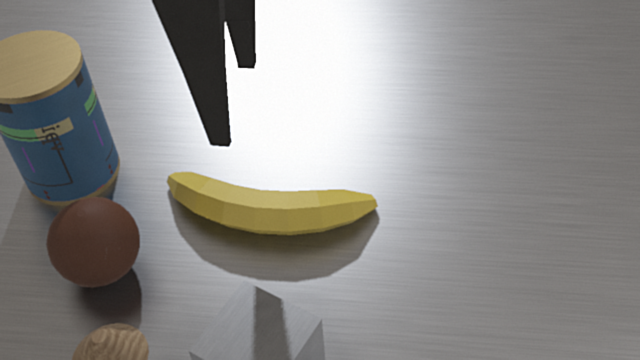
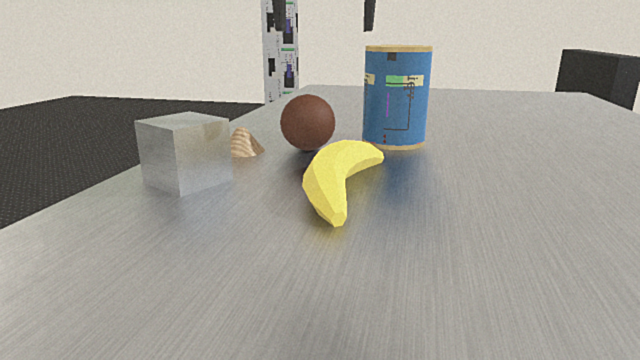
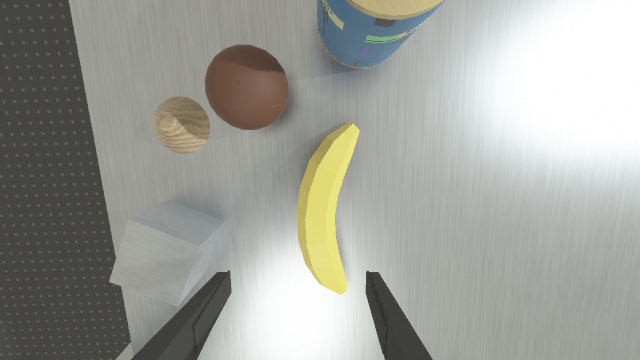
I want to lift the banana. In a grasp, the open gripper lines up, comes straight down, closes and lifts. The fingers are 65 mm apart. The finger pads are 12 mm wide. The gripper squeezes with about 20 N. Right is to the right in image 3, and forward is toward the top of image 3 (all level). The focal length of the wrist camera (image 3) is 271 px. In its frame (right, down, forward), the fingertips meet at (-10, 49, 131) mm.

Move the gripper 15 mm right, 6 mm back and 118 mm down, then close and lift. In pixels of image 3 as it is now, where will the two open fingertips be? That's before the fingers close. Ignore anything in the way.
(289, 215) and (360, 216)

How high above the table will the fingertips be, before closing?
8 mm

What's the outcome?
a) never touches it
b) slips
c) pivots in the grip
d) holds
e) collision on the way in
d

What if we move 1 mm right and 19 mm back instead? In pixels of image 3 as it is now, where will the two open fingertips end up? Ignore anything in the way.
(235, 315) and (367, 316)

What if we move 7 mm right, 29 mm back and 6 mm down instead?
(251, 324) and (375, 324)
